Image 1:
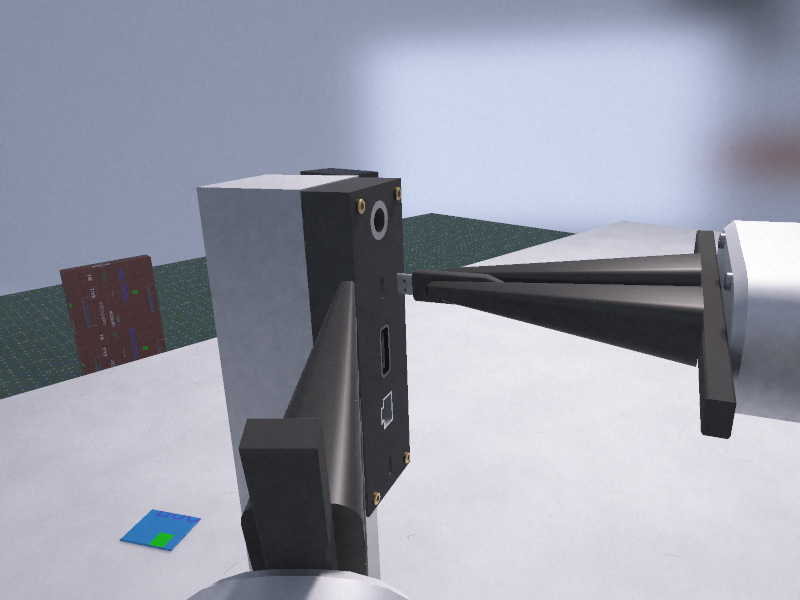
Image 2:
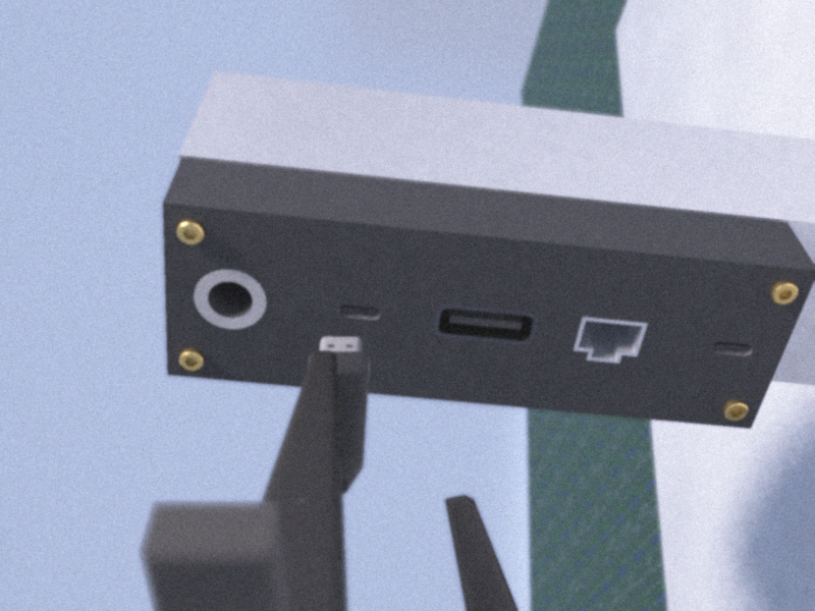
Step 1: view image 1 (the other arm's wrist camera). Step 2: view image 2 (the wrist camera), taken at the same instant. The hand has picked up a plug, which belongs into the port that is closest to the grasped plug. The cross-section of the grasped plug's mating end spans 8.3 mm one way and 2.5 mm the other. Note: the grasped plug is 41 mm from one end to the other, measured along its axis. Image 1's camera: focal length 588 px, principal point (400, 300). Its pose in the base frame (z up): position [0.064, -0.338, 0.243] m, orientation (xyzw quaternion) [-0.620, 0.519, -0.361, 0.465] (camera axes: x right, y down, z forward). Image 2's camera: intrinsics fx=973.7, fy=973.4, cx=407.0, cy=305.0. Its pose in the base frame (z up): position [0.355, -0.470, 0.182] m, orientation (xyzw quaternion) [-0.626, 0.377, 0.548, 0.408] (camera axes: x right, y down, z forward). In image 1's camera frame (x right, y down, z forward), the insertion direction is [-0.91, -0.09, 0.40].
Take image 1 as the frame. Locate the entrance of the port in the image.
(382, 288)
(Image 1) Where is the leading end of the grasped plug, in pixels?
(398, 283)
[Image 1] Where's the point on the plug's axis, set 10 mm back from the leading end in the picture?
(422, 285)
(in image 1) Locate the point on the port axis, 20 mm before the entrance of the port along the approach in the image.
(430, 292)
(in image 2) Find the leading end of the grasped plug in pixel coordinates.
(341, 341)
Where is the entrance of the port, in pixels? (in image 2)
(359, 312)
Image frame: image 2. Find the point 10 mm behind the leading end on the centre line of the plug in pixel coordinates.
(338, 372)
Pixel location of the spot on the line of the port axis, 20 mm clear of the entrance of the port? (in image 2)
(354, 373)
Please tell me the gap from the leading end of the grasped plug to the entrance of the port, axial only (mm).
7.7
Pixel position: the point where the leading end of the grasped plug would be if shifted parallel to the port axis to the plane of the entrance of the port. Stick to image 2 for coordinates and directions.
(343, 318)
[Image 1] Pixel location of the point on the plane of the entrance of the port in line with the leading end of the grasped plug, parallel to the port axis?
(379, 281)
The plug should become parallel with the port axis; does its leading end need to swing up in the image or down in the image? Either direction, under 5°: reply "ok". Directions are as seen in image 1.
ok
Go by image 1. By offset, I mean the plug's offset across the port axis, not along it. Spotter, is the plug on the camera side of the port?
Yes
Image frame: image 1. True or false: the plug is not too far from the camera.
True
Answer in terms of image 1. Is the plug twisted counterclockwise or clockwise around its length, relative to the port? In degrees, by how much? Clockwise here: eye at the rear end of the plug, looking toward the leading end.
6.8° counterclockwise
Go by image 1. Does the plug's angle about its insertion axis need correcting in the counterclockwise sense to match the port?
No.
